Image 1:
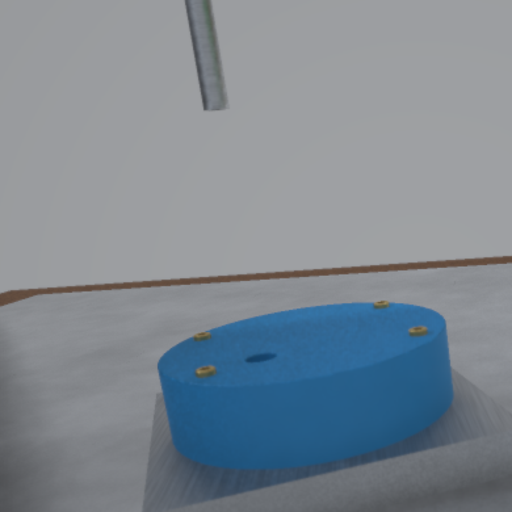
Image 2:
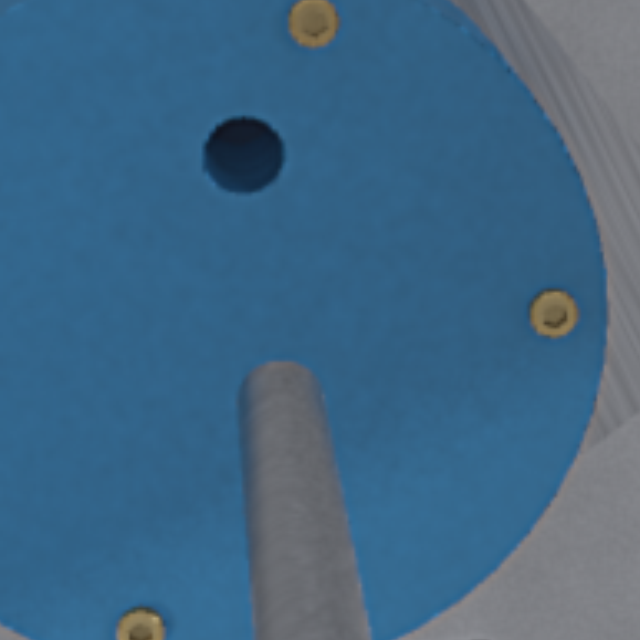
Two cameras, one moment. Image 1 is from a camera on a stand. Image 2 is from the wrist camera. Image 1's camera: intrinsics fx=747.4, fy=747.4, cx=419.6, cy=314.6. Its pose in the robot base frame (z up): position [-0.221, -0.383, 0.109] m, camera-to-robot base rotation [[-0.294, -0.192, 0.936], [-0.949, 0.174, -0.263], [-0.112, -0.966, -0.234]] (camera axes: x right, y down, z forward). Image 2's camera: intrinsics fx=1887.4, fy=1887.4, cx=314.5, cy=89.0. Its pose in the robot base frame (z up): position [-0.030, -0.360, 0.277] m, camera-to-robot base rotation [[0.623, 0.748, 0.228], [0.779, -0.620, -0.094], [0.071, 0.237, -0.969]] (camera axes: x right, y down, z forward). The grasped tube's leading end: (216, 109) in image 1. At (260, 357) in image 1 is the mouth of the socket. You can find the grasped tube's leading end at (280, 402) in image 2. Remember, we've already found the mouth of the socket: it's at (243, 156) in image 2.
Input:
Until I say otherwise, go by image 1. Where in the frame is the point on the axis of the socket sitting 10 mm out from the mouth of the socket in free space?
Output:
(255, 328)

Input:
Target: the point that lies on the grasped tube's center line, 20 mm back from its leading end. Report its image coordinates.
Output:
(205, 41)

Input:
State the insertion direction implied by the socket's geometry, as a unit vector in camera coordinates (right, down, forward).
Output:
[0.11, 0.97, 0.23]

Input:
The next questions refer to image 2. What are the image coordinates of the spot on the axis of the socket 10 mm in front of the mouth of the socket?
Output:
(246, 178)

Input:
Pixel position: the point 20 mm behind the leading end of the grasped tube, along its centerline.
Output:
(294, 505)

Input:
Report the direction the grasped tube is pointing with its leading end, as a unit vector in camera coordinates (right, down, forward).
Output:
[-0.07, -0.24, 0.97]

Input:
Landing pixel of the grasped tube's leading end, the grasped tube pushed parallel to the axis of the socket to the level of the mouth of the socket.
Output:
(247, 153)

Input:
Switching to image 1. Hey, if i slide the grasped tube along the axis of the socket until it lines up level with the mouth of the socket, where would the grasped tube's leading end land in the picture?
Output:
(259, 357)

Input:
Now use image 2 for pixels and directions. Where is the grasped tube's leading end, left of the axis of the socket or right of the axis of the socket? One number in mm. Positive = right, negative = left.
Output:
0.5

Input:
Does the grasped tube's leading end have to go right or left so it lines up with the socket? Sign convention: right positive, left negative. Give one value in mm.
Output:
-0.5
